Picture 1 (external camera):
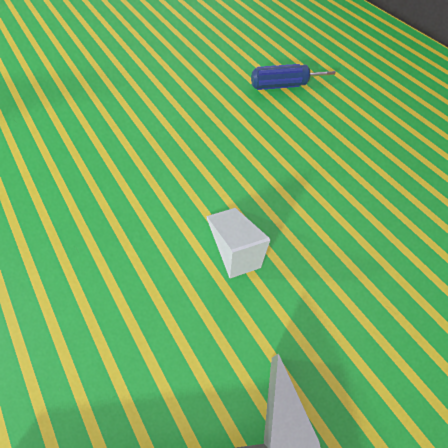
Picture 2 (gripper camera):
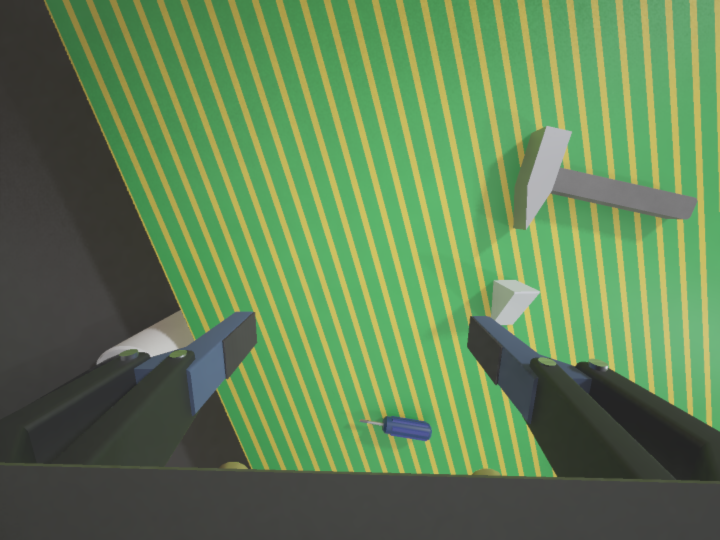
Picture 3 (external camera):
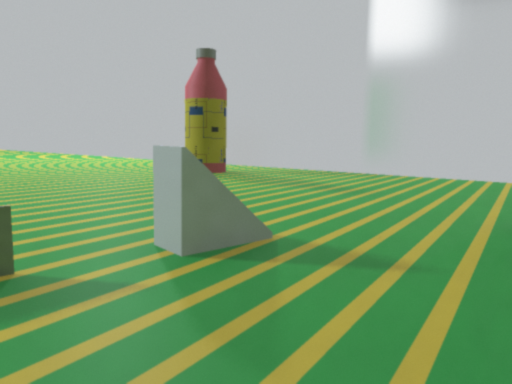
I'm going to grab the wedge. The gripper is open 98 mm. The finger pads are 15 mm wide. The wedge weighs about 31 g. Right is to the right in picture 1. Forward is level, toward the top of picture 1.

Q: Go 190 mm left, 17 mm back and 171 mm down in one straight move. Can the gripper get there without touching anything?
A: Yes.
